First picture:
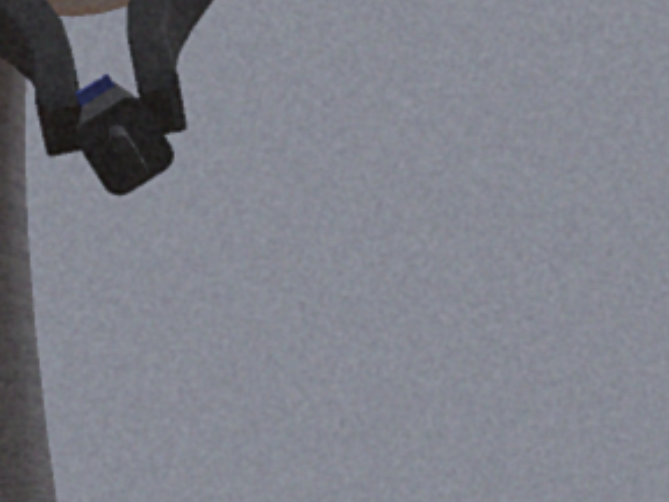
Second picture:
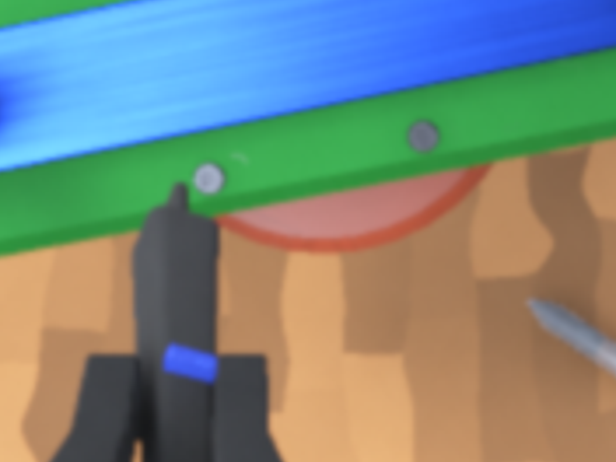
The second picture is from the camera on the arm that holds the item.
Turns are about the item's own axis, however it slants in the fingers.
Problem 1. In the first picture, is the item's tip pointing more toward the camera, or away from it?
toward

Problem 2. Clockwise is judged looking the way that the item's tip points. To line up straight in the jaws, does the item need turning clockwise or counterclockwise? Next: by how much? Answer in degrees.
counterclockwise, 21 degrees

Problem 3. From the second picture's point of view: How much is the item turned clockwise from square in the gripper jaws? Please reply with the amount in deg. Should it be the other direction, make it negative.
21

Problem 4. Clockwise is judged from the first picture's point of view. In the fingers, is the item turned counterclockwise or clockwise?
counterclockwise

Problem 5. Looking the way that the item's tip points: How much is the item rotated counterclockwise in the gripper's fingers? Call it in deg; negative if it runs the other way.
-21
